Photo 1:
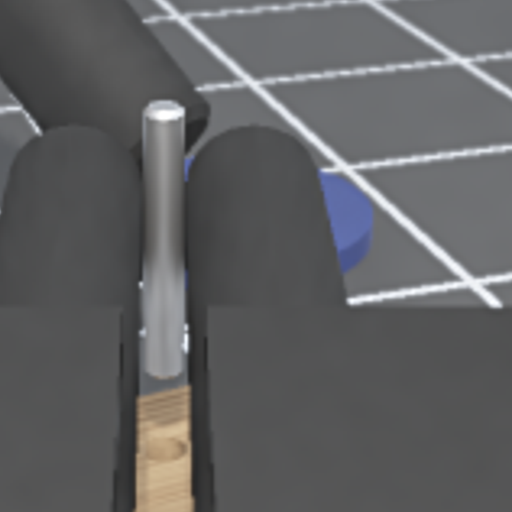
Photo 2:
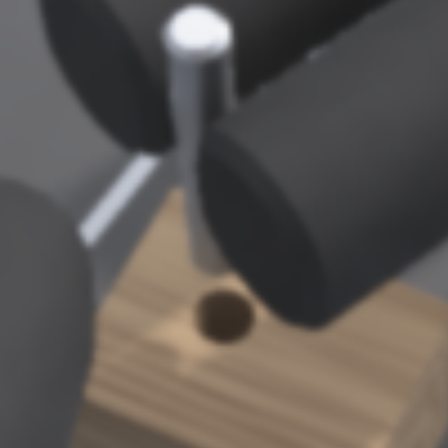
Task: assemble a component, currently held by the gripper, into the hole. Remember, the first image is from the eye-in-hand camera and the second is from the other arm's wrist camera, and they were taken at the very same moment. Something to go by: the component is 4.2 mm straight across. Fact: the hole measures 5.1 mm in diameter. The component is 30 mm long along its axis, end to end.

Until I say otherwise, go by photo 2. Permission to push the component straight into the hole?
Yes. It's lined up and straight, so guide it straight in.
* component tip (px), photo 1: (163, 371)
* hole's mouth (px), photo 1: (163, 449)
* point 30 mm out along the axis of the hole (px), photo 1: (164, 195)
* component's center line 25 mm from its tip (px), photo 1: (163, 151)
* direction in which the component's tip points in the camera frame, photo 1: [0.00, 0.90, 0.43]
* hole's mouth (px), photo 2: (224, 316)
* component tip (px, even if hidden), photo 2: (218, 256)
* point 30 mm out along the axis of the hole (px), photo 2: (203, 107)
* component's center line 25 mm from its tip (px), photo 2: (199, 70)
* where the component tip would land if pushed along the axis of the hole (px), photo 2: (224, 316)
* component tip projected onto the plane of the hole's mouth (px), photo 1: (163, 449)
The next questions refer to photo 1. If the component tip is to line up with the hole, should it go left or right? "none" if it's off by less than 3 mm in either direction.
none
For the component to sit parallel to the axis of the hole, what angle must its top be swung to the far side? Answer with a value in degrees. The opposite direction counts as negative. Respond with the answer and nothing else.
0
